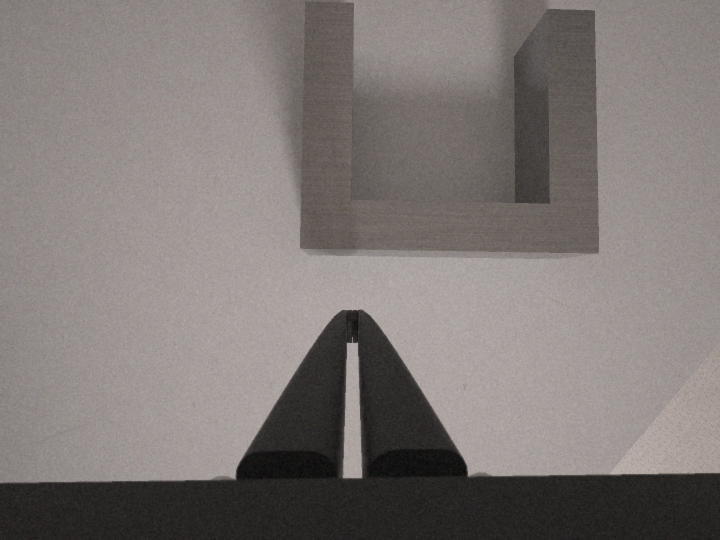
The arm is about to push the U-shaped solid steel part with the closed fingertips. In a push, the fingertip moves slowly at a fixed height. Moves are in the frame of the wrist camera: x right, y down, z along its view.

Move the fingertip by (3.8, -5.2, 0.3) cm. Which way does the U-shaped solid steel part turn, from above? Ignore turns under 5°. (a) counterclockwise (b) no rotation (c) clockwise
b
